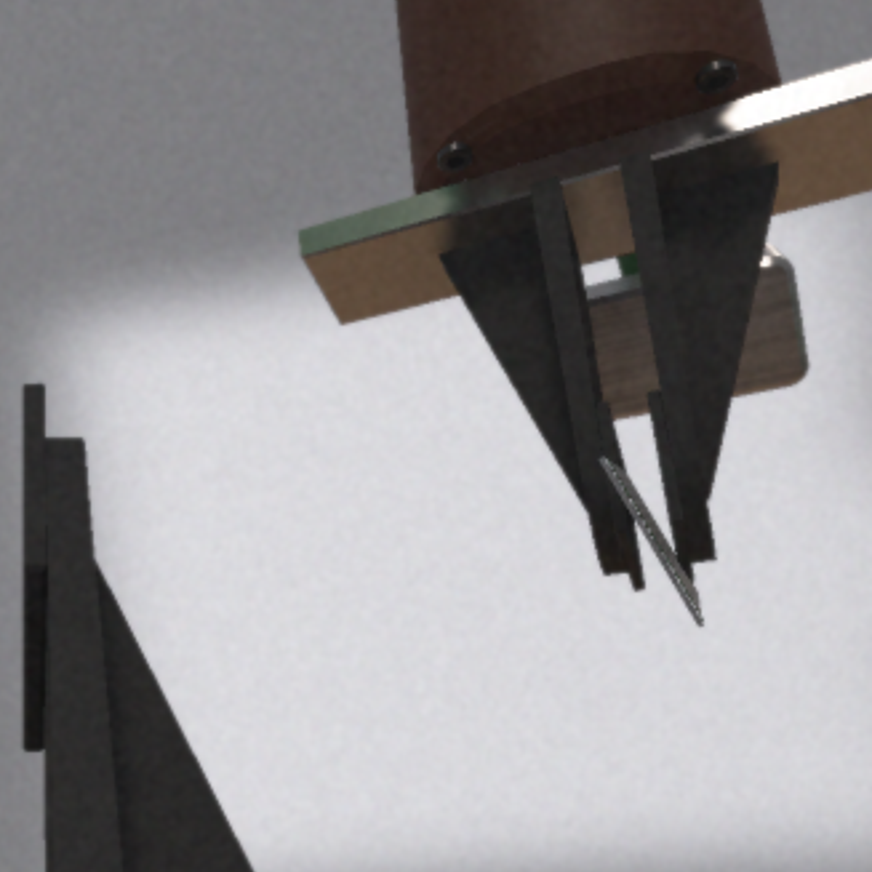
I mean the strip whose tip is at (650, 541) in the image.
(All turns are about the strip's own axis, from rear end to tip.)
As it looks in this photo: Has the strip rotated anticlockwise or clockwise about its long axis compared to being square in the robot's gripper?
anticlockwise
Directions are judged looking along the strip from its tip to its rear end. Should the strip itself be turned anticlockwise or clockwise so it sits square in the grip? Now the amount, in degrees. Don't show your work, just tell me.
clockwise, 19 degrees
